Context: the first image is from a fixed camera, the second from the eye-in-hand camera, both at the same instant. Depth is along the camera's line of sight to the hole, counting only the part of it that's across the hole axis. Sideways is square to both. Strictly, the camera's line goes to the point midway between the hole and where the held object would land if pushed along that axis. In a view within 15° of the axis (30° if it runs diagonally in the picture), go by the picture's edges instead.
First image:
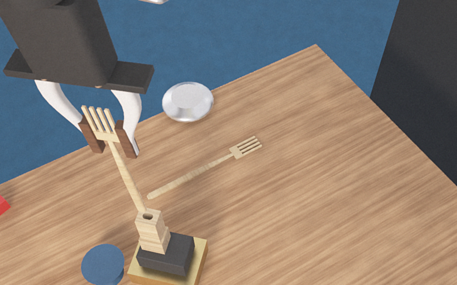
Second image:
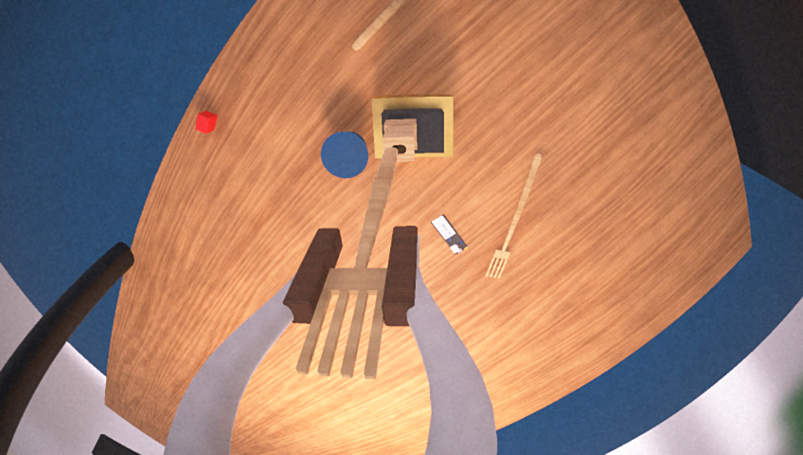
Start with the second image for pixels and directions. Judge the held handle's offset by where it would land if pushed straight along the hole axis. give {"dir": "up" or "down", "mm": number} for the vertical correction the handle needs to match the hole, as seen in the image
{"dir": "down", "mm": 1.4}
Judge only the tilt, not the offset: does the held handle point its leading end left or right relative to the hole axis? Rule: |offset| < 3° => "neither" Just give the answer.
neither
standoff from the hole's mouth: 6.2 mm
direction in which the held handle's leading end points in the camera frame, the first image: [0.06, 0.55, 0.84]
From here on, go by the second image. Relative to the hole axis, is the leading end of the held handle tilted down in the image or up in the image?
up
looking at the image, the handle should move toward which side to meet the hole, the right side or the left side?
the right side
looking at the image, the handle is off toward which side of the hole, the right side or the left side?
the left side
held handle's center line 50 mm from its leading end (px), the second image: (383, 181)
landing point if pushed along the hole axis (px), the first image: (144, 214)
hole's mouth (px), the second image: (398, 149)
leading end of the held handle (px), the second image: (391, 149)
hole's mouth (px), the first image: (147, 216)
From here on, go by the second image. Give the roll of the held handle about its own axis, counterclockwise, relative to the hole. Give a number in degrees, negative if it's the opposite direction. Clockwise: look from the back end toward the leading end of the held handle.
2
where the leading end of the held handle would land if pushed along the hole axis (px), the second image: (392, 147)
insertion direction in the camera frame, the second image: [0.03, -0.48, 0.88]
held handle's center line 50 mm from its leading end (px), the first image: (130, 184)
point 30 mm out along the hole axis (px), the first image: (142, 200)
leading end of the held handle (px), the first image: (143, 210)
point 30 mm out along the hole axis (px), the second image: (396, 163)
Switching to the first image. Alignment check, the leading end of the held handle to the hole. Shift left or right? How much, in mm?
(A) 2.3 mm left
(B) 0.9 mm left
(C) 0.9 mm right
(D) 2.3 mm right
D
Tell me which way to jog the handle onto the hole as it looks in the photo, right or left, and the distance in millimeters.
Right, 2.3 millimeters
